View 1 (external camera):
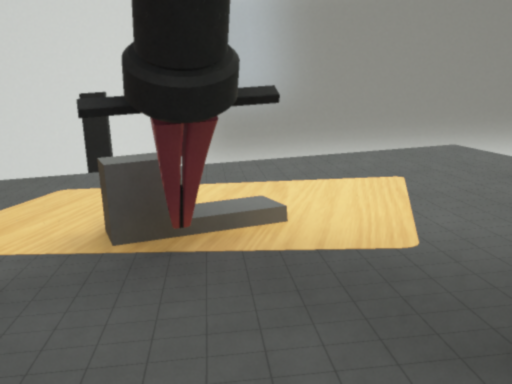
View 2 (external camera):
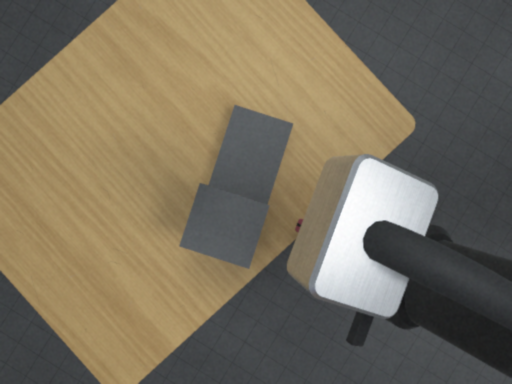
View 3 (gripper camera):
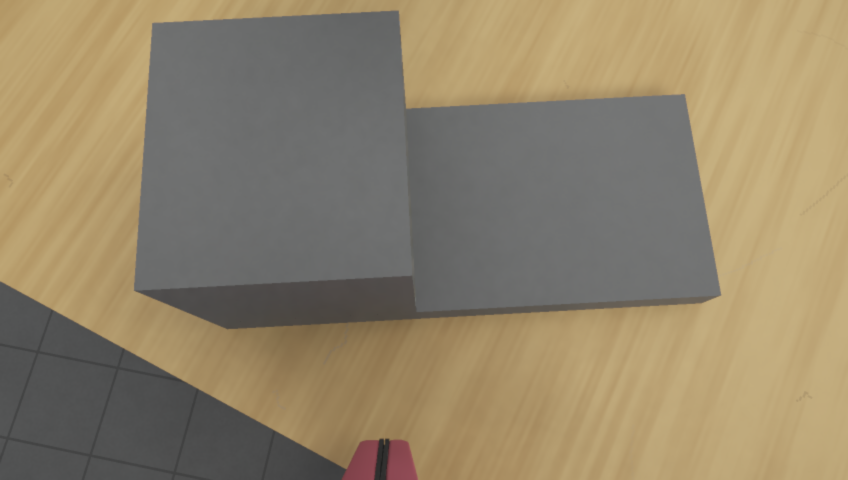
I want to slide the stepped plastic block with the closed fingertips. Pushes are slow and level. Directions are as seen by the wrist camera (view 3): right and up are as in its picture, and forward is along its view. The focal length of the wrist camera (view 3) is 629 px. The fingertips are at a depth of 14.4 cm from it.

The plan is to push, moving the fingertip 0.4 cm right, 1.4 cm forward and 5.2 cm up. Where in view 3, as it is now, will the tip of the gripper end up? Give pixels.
[403, 222]

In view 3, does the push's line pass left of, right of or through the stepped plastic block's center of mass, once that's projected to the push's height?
Right of it

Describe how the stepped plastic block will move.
It slides, and turns counterclockwise by about 10° (seen from above).
